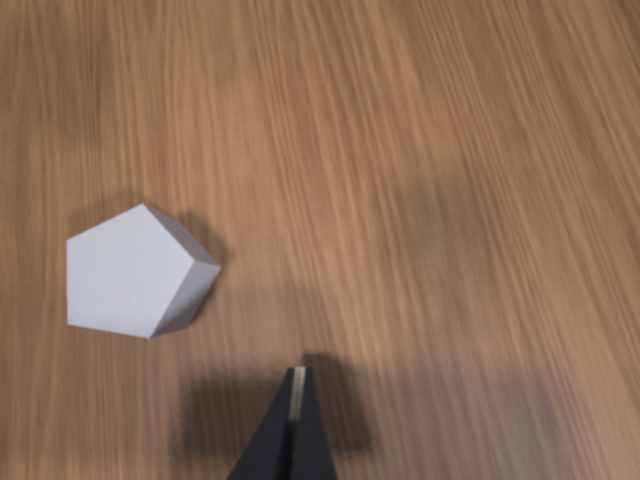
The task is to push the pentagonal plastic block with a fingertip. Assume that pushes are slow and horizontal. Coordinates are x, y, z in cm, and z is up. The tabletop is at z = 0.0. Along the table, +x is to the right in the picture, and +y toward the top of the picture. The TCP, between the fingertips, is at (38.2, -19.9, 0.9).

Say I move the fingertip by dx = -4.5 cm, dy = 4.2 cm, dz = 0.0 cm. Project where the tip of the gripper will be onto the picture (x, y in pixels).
(180, 261)

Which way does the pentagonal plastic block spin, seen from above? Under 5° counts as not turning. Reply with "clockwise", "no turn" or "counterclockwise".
counterclockwise

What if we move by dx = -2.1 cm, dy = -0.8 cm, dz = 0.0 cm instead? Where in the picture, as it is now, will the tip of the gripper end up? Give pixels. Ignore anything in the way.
(238, 407)
